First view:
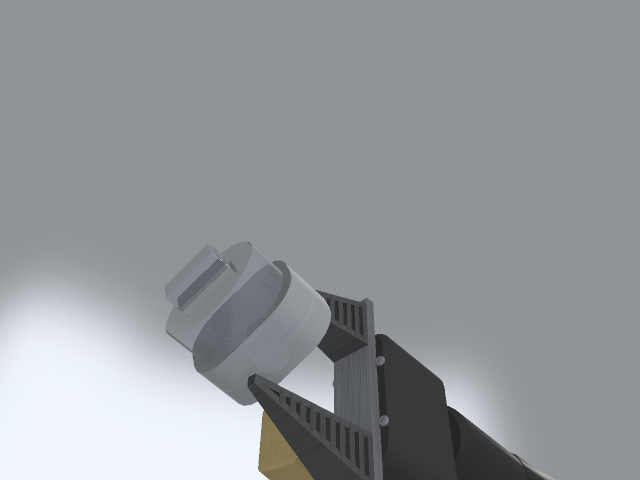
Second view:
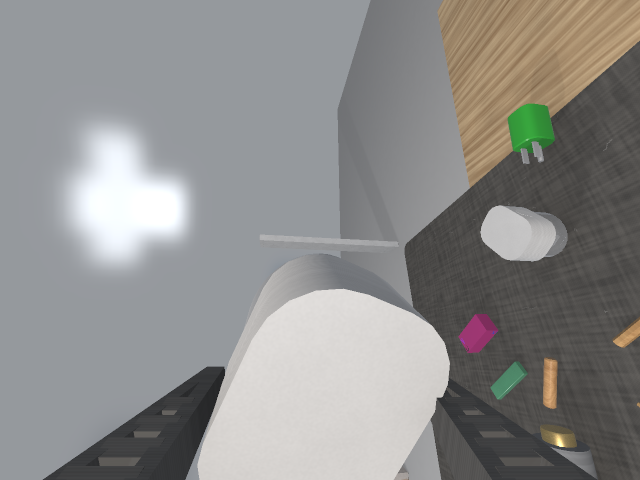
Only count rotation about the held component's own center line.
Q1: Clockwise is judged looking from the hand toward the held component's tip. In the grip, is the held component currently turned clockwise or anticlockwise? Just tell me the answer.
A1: Clockwise
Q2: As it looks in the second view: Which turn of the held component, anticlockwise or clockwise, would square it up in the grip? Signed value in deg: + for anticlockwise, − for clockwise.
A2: 26
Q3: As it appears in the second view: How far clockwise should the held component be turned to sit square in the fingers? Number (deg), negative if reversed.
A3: -26
